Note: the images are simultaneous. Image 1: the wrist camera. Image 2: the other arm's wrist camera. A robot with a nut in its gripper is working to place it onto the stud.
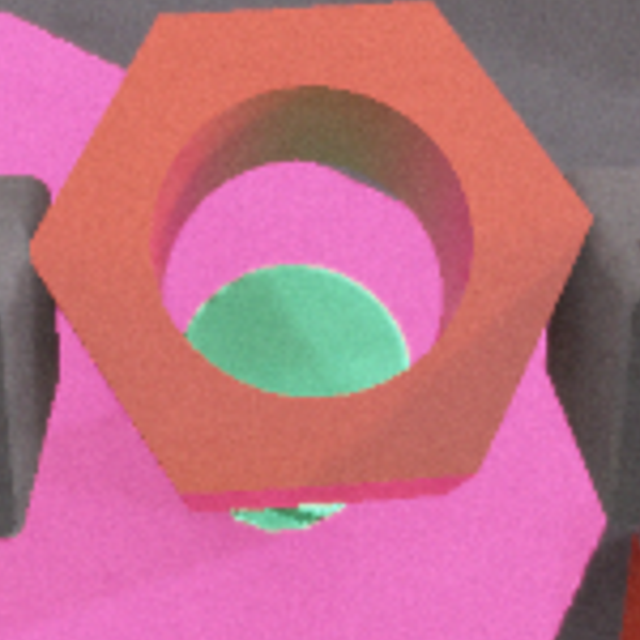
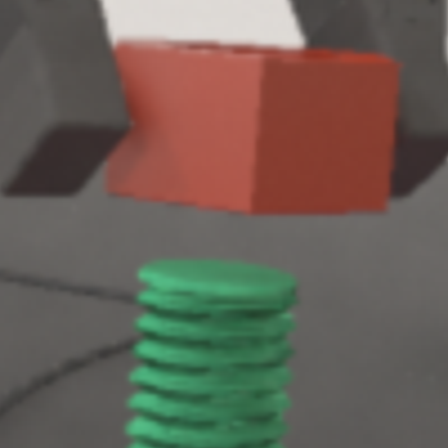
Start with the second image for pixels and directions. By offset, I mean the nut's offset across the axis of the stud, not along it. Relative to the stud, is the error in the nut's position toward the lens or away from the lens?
Toward the lens
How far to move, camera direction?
4.4 mm away from the camera.
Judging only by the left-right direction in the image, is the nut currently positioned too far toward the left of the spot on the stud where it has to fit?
No
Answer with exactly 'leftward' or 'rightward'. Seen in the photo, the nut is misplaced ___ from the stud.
rightward
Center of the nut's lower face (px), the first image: [303, 293]
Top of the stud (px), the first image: [293, 377]
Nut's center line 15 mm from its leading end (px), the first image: [311, 245]
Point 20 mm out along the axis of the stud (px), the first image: [301, 331]
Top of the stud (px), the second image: [219, 272]
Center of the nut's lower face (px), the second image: [241, 194]
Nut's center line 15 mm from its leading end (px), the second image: [251, 66]
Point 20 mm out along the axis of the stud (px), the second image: [231, 107]
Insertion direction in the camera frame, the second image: [-0.07, 0.99, 0.13]
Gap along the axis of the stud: 10.2 mm
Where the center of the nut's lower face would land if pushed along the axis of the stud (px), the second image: [234, 279]
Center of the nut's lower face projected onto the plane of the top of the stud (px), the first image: [299, 319]
